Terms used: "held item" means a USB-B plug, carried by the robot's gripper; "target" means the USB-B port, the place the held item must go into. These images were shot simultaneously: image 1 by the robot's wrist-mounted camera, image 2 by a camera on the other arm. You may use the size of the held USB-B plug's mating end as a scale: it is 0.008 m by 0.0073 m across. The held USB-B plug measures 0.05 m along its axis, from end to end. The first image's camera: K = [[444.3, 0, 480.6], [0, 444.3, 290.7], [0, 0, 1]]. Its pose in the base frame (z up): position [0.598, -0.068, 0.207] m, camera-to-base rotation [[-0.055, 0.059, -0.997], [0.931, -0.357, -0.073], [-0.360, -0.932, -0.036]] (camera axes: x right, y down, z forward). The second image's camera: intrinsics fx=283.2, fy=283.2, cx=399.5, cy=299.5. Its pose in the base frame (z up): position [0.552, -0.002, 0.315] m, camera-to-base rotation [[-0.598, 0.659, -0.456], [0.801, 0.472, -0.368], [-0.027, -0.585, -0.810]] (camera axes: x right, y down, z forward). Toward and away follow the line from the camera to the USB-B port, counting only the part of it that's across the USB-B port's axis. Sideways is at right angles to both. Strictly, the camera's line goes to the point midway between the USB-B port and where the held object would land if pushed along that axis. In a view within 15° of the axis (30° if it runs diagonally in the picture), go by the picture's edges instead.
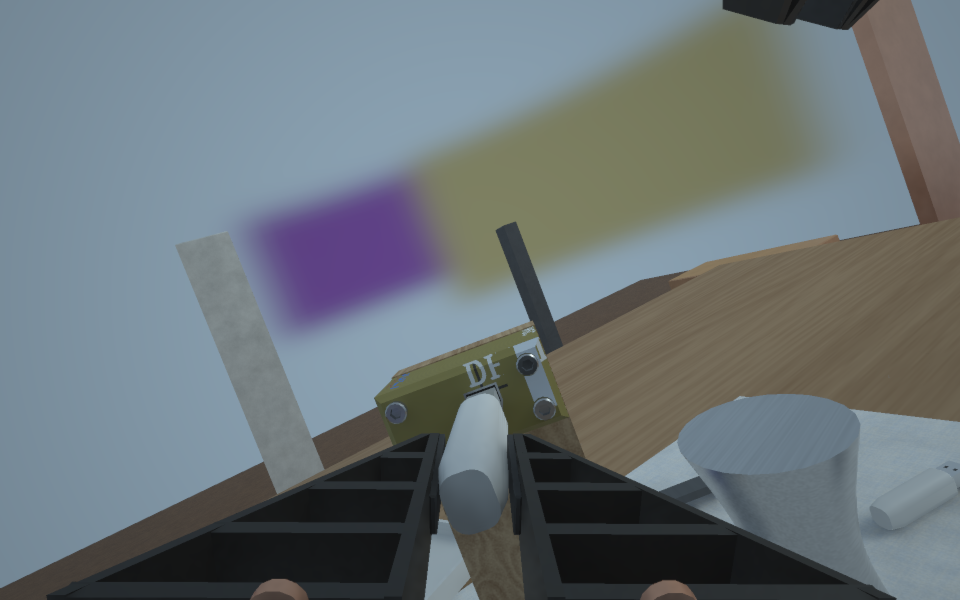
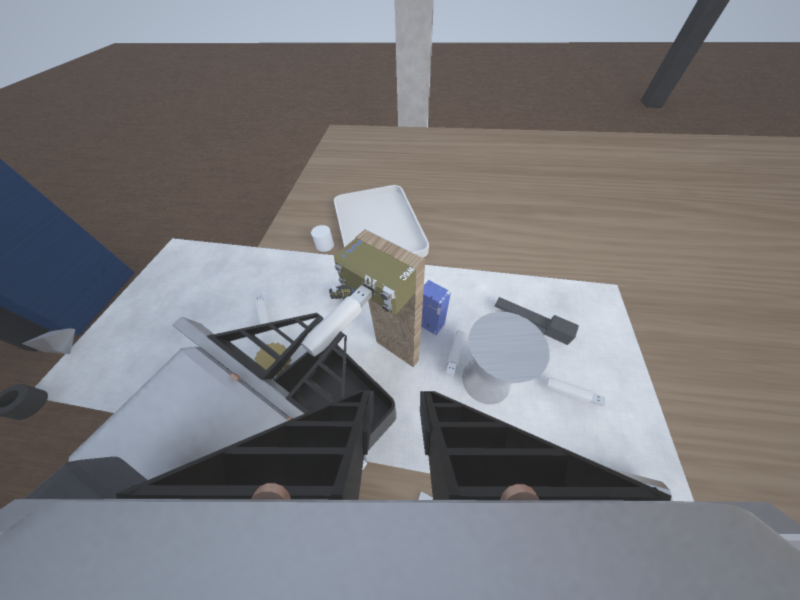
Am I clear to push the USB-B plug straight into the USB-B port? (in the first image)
Yes. It's lined up and straight, so push it straight in.

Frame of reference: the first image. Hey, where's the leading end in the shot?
(485, 404)

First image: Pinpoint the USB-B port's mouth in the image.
(485, 403)

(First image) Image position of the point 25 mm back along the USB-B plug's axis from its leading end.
(480, 440)

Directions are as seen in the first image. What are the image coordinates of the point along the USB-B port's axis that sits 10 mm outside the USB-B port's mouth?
(483, 415)

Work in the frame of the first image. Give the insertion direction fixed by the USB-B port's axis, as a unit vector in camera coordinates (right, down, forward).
[0.06, -0.06, 1.00]

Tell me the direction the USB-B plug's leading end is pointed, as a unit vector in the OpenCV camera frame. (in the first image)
[0.06, -0.05, 1.00]

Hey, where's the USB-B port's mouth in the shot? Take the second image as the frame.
(368, 290)

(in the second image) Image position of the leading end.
(367, 291)

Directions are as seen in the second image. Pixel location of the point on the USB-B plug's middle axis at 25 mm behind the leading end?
(340, 318)

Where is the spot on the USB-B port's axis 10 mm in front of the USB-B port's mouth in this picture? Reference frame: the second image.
(358, 300)

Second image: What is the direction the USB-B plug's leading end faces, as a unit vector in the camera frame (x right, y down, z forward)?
[0.60, -0.65, 0.46]

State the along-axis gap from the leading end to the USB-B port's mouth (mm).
1.0

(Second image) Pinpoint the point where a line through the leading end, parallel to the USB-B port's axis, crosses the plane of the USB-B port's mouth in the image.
(368, 290)

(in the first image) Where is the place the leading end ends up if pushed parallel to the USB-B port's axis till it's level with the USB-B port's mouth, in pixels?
(485, 403)

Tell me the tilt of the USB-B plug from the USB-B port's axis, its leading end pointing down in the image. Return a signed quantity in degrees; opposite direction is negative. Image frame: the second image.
0

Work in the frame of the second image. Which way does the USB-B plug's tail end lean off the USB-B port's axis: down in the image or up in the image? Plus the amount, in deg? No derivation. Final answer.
0°
